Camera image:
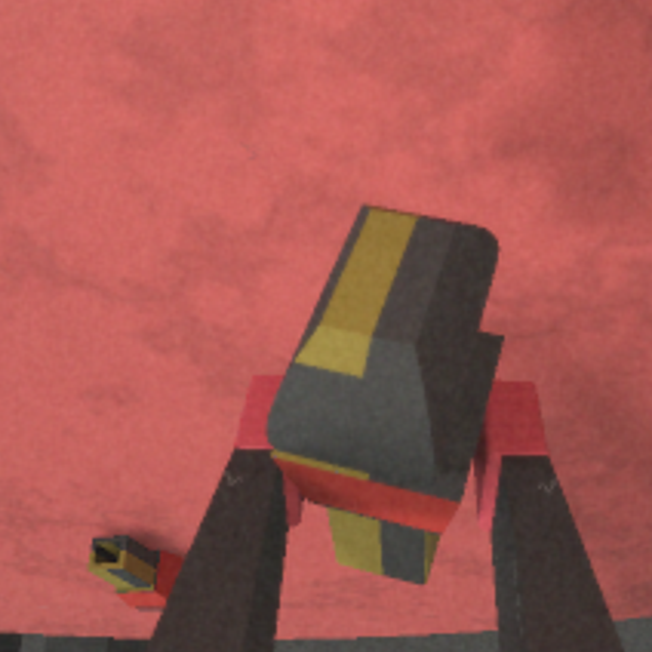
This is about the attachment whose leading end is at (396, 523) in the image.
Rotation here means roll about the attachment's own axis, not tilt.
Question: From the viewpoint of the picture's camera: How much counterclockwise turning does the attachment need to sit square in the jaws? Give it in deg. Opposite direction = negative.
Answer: +14.8

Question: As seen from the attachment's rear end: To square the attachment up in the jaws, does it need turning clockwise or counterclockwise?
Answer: counterclockwise

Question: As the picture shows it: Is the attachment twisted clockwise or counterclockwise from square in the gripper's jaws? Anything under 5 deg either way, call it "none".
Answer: clockwise

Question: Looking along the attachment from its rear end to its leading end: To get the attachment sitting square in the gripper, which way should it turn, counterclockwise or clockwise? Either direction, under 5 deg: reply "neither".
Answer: counterclockwise
